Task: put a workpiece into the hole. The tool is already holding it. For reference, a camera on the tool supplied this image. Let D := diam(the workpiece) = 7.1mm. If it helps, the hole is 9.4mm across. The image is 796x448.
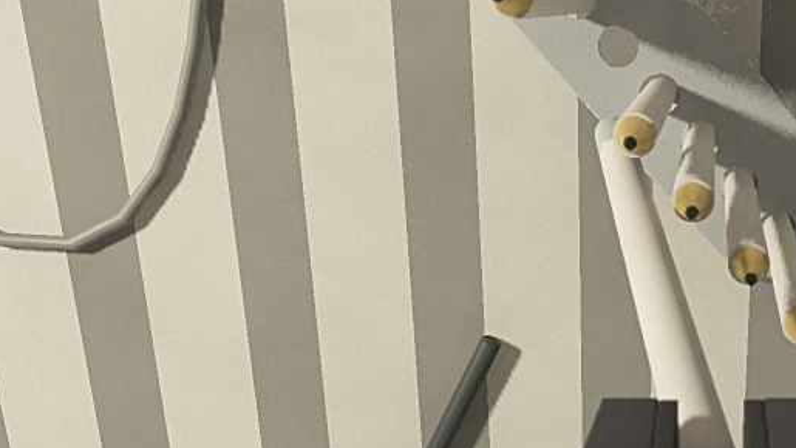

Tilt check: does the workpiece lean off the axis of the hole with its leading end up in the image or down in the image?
up
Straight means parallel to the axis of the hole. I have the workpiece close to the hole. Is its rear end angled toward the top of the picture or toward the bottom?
Bottom
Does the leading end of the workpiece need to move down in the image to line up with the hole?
no
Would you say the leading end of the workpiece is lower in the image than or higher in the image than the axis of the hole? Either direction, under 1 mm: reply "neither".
lower
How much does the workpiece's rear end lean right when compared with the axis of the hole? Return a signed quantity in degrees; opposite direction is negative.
10.0
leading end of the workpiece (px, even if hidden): (612, 132)
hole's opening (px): (618, 46)
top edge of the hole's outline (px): (617, 25)
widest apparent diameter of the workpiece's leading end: 26 px
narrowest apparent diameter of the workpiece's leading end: 25 px
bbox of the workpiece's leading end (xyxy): [599, 119, 625, 145]
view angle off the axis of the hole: 5.3°
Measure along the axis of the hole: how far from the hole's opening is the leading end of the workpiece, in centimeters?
Unclear when looking along the axis: about 3.70 to 6.40 cm. A side view would help.
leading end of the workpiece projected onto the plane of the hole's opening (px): (629, 110)
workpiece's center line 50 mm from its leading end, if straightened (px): (583, 169)
